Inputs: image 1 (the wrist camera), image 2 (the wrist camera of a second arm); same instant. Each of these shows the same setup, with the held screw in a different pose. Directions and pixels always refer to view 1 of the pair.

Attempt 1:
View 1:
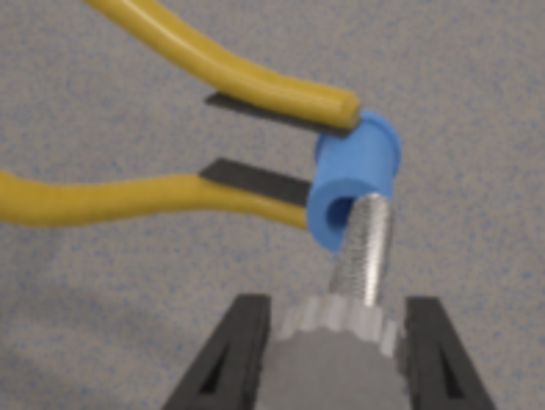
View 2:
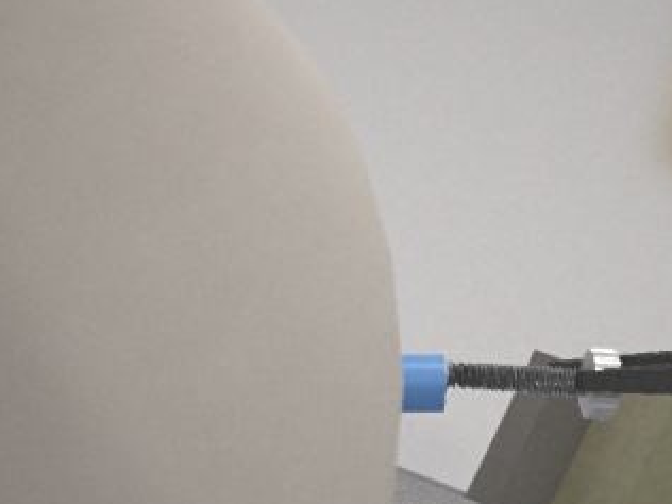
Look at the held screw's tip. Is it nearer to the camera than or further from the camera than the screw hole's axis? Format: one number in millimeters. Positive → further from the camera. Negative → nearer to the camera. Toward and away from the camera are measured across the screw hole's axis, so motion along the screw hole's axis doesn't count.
-2.2
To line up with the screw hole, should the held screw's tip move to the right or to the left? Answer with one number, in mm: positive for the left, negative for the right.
4.4
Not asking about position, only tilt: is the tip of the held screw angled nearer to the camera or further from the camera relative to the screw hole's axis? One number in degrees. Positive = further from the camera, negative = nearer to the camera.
-3
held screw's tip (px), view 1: [374, 213]
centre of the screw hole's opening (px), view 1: [348, 217]
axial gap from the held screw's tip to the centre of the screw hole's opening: 1.5 mm

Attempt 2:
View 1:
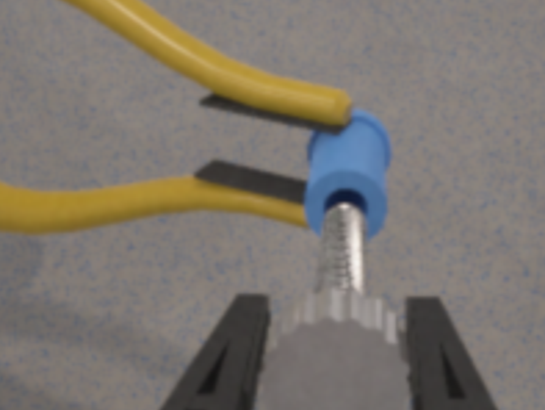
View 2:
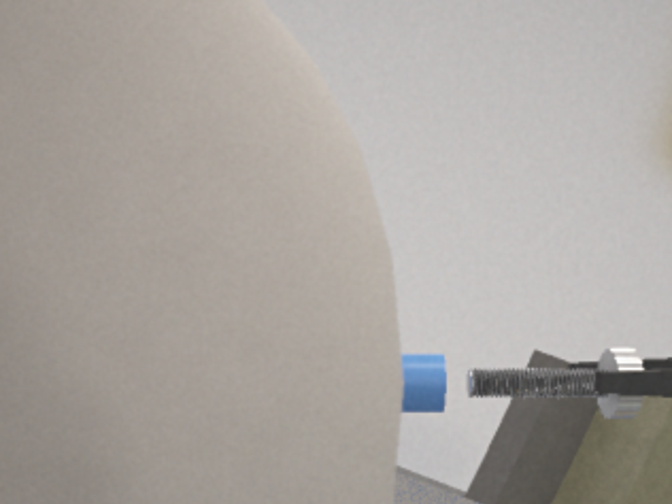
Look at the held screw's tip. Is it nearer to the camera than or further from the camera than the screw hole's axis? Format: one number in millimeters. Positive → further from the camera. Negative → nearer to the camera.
0.0
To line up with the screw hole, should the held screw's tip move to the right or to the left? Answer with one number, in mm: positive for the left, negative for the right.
0.0
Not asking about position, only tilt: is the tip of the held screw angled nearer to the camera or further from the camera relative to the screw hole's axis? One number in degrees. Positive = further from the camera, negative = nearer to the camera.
0
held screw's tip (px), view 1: [344, 224]
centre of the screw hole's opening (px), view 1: [345, 208]
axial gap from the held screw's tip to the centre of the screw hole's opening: 6.8 mm

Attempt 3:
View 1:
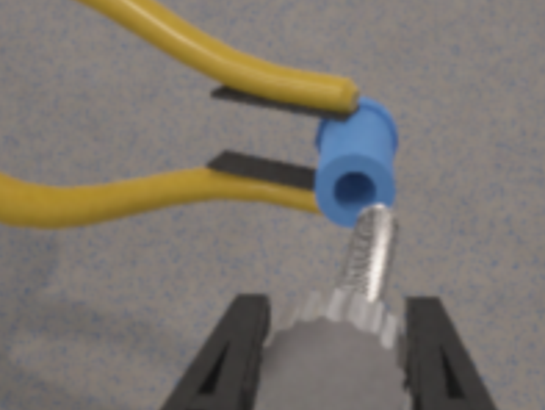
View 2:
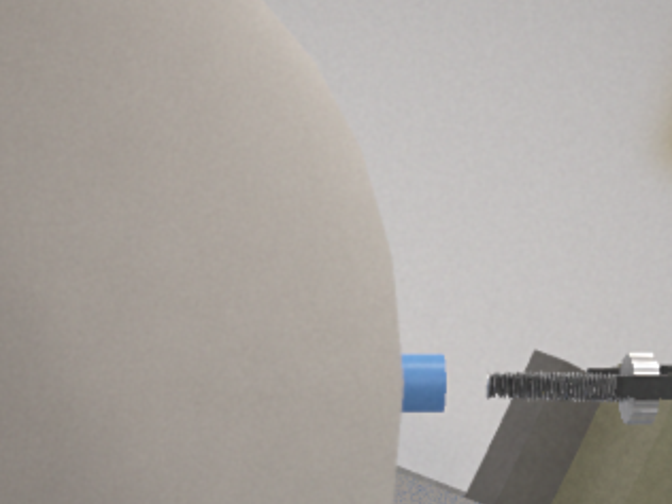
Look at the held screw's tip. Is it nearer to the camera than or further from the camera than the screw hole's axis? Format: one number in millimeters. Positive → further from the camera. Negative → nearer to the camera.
0.9
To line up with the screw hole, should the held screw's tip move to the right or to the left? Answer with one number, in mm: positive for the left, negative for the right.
4.4
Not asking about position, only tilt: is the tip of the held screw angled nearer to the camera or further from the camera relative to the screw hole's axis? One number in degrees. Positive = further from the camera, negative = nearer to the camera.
0
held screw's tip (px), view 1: [378, 225]
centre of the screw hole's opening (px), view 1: [354, 191]
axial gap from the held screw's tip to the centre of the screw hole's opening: 12.4 mm

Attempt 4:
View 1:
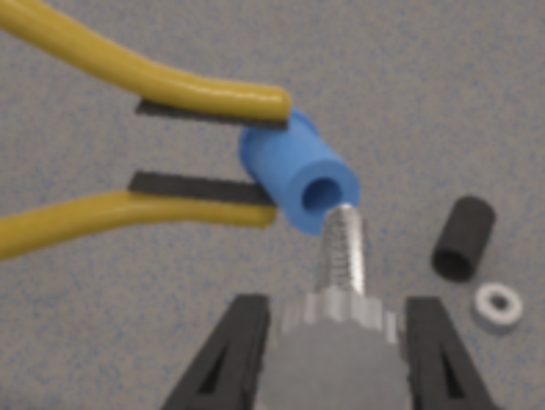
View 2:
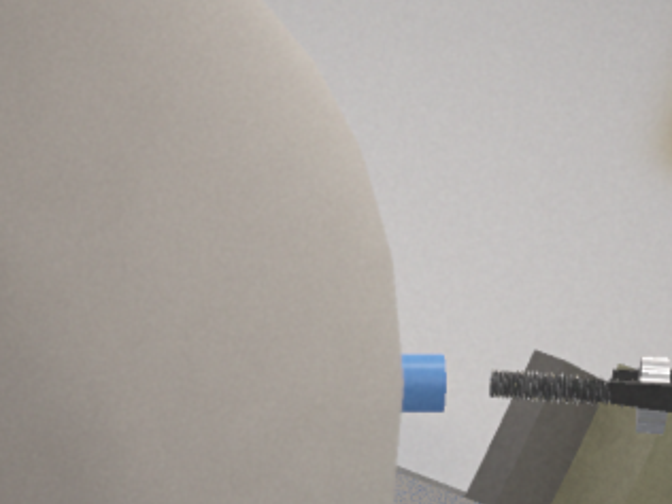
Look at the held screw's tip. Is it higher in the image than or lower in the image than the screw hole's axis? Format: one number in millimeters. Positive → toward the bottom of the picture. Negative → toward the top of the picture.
0.0
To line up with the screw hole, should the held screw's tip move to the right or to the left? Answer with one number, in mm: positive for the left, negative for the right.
-0.1
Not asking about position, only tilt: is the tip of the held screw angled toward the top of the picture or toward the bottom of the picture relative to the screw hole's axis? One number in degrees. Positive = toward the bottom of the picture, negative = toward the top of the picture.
-1
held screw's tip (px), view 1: [344, 224]
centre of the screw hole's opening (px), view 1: [322, 197]
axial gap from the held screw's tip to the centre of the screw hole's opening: 12.8 mm

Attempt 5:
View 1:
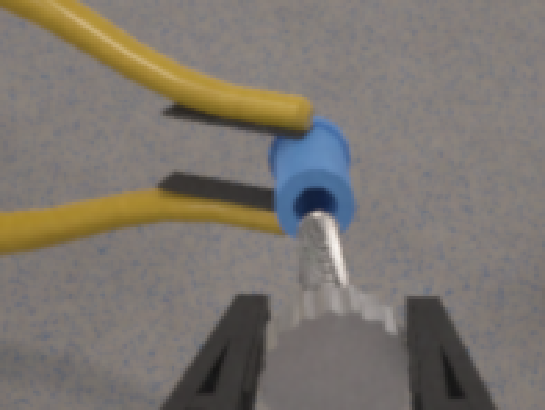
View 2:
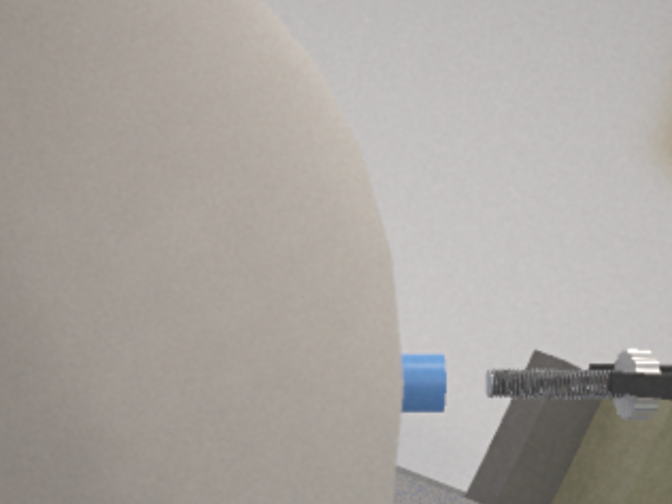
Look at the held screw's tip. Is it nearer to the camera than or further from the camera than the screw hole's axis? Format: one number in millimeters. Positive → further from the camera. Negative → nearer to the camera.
0.1
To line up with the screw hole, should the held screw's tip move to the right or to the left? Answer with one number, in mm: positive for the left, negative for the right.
0.0
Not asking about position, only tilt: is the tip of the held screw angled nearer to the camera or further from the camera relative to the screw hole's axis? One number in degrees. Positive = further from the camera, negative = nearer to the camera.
0
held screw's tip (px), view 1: [318, 232]
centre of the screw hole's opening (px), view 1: [315, 207]
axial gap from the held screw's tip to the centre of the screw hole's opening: 11.9 mm
